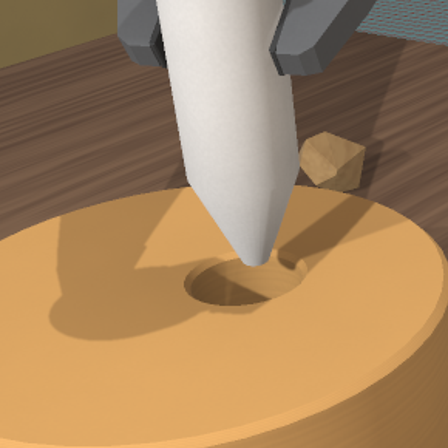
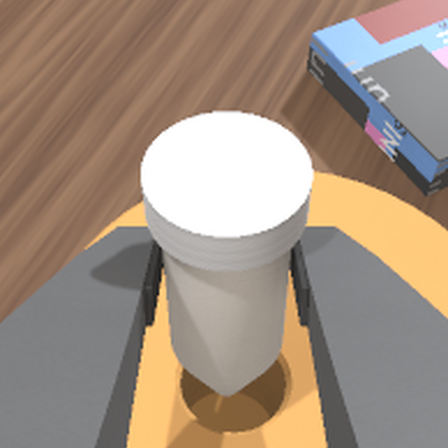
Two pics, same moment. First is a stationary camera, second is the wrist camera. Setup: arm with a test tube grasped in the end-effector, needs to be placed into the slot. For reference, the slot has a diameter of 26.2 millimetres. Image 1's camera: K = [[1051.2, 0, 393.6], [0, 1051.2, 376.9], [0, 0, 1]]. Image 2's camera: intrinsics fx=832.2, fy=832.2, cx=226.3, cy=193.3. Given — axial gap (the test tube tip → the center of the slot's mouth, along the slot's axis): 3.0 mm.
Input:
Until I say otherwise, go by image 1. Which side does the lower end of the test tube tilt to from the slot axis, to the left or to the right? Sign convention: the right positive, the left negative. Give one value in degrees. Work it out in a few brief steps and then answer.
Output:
Lower end at (255, 259)
50 mm back along its center line: (226, 47)
If it were straight, that would be at (221, 43)
The difference has a component of 4.0 px to the right
At about 4.86 px/mm, that's 4.0 / 4.86 = 0.8 mm
Its rear end leans asin(0.8 / 50) = 1° that way, so its lower end points to the left
Answer: -1
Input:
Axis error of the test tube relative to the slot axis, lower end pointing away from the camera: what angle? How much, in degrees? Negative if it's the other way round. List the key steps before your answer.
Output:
Lower end at (255, 259)
50 mm back along its center line: (226, 47)
If it were straight, that would be at (221, 43)
The difference has a component of 3.7 px nearer to the camera
At about 1.26 px/mm, that's 3.7 / 1.26 = 2.9 mm
Its rear end leans asin(2.9 / 50) = 3° that way, so its lower end points further from the camera
Answer: +3
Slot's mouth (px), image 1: (245, 275)
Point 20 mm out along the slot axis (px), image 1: (232, 196)
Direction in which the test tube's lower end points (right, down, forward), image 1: [0.04, 0.81, 0.58]
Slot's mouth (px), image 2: (233, 379)
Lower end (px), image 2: (226, 384)
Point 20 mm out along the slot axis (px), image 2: (237, 339)
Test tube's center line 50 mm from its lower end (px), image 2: (226, 258)
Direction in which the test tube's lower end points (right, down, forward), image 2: [0.00, 0.67, 0.74]
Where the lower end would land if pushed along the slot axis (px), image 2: (226, 390)
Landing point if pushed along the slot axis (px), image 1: (257, 270)
